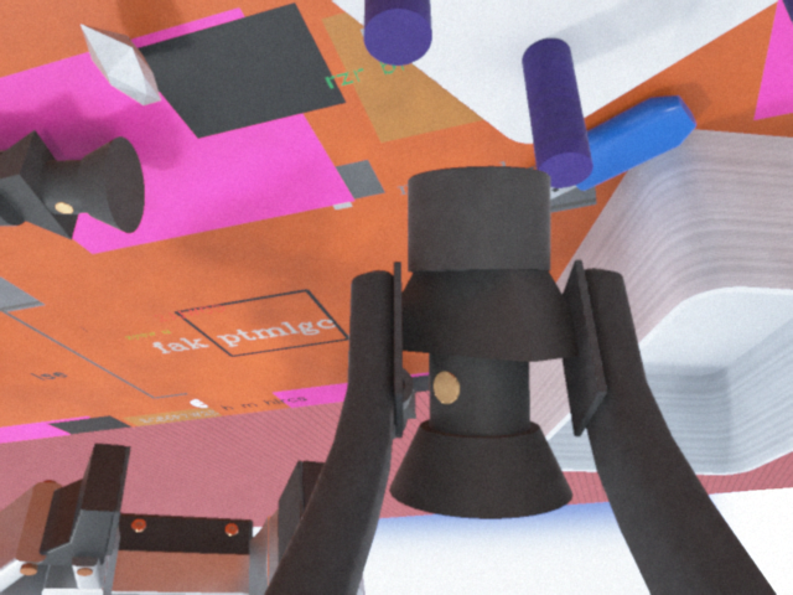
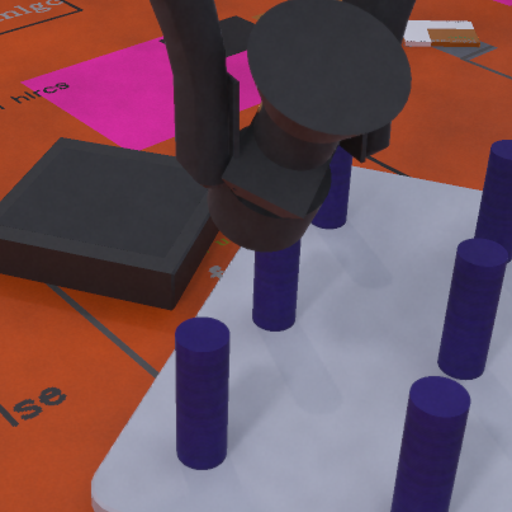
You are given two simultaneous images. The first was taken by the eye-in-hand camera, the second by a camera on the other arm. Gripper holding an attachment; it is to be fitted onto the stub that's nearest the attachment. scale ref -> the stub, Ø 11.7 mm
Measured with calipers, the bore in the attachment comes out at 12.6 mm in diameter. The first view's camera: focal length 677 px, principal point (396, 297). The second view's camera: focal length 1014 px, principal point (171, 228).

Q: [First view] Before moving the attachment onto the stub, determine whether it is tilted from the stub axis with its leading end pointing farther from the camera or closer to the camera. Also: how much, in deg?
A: Closer, 30°
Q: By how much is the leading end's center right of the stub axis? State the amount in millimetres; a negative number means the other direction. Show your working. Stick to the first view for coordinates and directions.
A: Leading end at (477, 178), stub at (397, 38)
Gap along the axis ≈ 29.8 mm
Pushed straight on, it lands at (466, 41)
Its miss has a component of 68.3 px right
Scale that way ≈ 5.9 px/mm
Offset = 68.3 / 5.9 = 11.6 mm
=> 11.6
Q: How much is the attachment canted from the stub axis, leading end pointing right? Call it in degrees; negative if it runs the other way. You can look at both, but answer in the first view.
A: 2
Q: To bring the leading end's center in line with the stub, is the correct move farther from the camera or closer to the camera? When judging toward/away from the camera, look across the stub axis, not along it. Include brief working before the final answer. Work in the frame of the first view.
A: The first view: leading end at (477, 178), stub at (397, 38)
The second view: leading end at (259, 205), stub at (202, 334)
Let g be the gap along the axis, d the offset away from the first view's camera, and s the offset to the right in the first view
s ≈ 11.6 mm
In the first view it looks 19.6 mm out along the axis: 0.64 g + 0.77 d - 0.06 s = 19.6
In the second view it looks 25.5 mm out along the axis: 0.77 g - 0.56 d + 0.29 s = 25.5
Solving: g = 29.9 mm, d = 1.5 mm
=> Closer
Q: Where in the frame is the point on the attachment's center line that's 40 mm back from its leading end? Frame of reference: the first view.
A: (479, 446)
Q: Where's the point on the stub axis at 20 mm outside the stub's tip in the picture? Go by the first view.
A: (398, 126)
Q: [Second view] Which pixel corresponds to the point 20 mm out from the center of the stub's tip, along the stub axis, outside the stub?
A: (203, 256)
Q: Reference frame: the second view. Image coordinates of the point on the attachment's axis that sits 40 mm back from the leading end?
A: (318, 86)
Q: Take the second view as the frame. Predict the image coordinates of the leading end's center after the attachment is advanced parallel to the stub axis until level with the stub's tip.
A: (253, 322)
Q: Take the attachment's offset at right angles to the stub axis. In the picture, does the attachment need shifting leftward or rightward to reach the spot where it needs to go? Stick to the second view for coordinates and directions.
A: It needs shifting leftward.
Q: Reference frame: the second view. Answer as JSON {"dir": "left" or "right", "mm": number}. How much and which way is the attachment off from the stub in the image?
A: {"dir": "right", "mm": 10.9}
